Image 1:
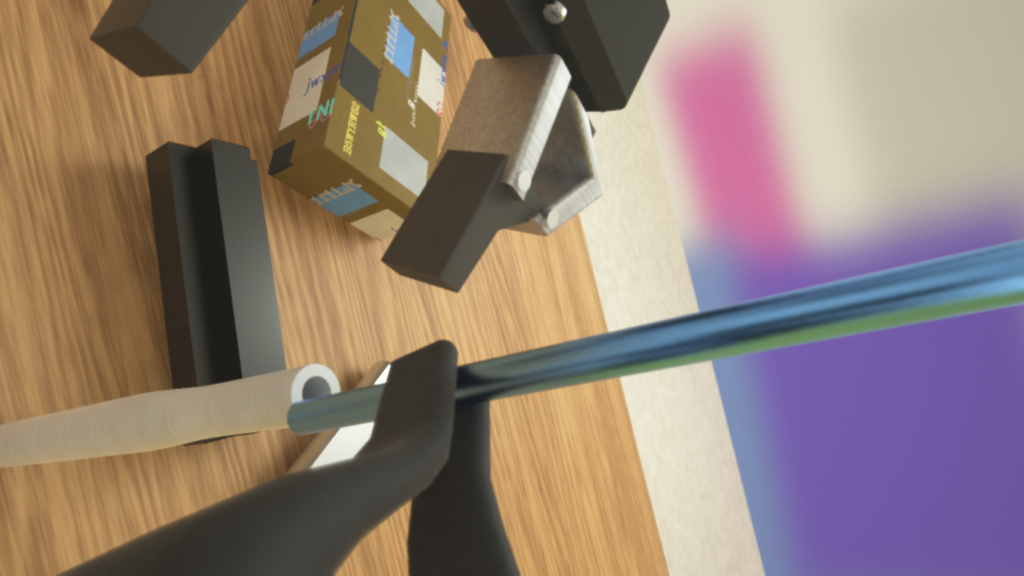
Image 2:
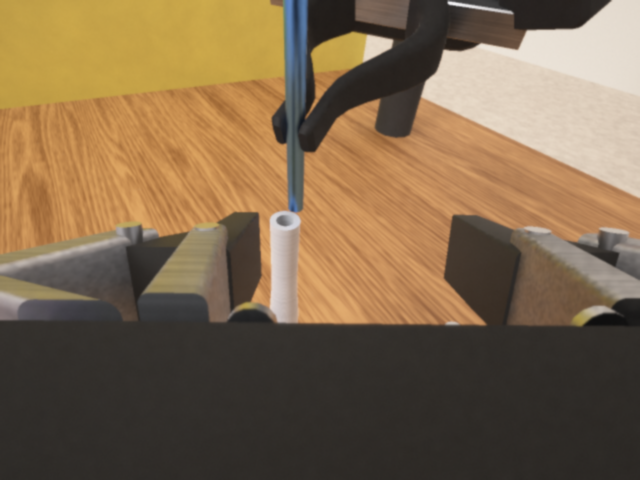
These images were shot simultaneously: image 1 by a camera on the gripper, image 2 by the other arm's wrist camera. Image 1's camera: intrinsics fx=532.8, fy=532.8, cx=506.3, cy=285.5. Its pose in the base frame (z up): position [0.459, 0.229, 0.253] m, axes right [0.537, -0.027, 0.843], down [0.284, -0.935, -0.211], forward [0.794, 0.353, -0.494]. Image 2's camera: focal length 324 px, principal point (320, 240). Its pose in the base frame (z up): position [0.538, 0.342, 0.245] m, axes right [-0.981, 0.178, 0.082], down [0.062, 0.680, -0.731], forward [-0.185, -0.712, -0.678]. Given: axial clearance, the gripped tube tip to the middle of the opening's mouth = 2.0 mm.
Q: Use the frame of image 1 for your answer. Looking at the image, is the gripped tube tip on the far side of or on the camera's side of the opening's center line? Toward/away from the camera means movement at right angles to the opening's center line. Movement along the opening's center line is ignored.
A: Camera's side
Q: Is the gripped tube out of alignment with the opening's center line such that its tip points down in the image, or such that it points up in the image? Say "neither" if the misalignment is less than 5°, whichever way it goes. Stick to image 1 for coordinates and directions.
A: neither
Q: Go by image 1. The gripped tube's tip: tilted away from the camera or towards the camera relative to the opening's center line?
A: Towards
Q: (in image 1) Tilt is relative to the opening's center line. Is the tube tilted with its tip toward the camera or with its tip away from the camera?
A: It's tilted 3° with its tip toward the camera.
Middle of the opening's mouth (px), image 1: (317, 393)
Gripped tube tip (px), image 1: (300, 418)
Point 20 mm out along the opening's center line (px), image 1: (393, 380)
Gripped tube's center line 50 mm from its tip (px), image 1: (548, 367)
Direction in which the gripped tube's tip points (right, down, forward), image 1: [-0.86, 0.25, 0.44]
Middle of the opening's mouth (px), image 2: (285, 220)
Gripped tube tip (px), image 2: (295, 207)
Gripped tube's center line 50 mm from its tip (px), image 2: (295, 69)
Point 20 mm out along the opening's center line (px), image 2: (285, 174)
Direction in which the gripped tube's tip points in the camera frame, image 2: [-0.05, 0.69, 0.72]
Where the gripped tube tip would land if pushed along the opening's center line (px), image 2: (295, 211)
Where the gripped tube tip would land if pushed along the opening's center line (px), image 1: (293, 419)
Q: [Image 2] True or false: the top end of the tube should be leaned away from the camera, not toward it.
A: True
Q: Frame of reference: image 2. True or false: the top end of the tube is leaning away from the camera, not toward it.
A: False
